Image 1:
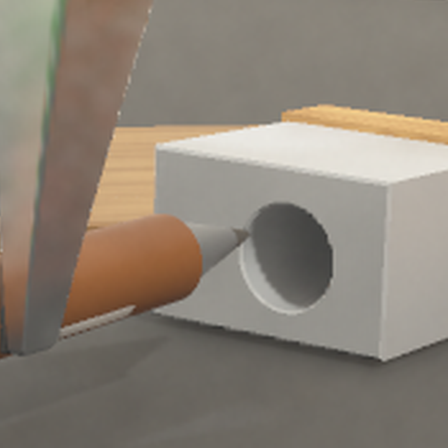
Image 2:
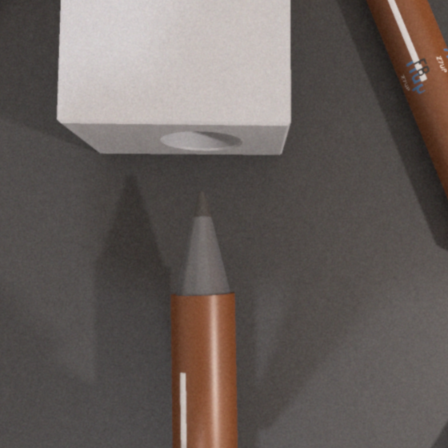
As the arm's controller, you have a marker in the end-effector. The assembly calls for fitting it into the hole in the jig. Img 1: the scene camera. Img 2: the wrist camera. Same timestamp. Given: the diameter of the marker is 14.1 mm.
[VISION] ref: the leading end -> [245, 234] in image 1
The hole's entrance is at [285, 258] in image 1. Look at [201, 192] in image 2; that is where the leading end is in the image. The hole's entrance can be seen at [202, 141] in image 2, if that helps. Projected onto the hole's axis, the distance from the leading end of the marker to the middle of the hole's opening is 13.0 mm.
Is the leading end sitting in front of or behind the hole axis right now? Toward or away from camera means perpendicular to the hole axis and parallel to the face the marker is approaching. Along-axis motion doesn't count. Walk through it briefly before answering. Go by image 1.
Image 1: leading end at [245, 234], hole at [285, 258]
Image 2: leading end at [201, 192], hole at [202, 141]
Let g be the gap along the axis, d the offset away from image 1's camera, and s the offset downward in image 1
s ≈ -5.6 mm
In image 1 it looks 5.2 mm out along the axis: 0.58 g + 0.82 d + 0.01 s = 5.2
In image 2 it looks 11.2 mm out along the axis: 0.97 g + 0.1 d + 0.21 s = 11.2
Solving: g = 13.0 mm, d = -2.8 mm
=> in front

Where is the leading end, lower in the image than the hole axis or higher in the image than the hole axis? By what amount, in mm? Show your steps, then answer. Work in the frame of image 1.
Leading end at [245, 234], hole at [285, 258]
Gap along the axis ≈ 13.0 mm
Pushed straight in, it lands at [290, 223]
Its miss has a component of 32.7 px toward the top of the picture
Scale that way ≈ 5.87 px/mm
Offset = 32.7 / 5.87 = 5.6 mm
=> higher, 5.6 mm

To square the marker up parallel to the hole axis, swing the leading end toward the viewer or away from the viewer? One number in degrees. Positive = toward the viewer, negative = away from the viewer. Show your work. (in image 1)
If it were straight, the marker would be seen about 36° from end-on
It's seen about 35° from end-on
Its rear end leans 36 - 35 = 1° toward the viewer, so its leading end points away from the viewer
=> +1

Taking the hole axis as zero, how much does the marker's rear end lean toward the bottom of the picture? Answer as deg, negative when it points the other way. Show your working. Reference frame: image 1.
Leading end at [245, 234]
30 mm back along its center line: [136, 266]
If it were straight, that would be at [133, 262]
The difference has a component of 5.0 px toward the bottom of the picture
At about 6.55 px/mm, that's 5.0 / 6.55 = 0.8 mm
Its rear end leans asin(0.8 / 30) = 2° that way, so its leading end points toward the top of the picture
=> +2
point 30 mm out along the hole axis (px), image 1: [180, 286]
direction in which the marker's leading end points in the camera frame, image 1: [0.46, -0.22, 0.86]
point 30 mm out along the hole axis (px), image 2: [200, 267]
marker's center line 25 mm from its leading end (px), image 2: [203, 304]
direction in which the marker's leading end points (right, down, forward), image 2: [-0.02, -1.00, 0.06]
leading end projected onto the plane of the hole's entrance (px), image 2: [202, 135]

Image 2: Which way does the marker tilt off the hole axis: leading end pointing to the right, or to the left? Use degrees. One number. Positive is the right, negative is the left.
-1

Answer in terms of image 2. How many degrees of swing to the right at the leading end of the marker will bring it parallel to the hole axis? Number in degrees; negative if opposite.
+1
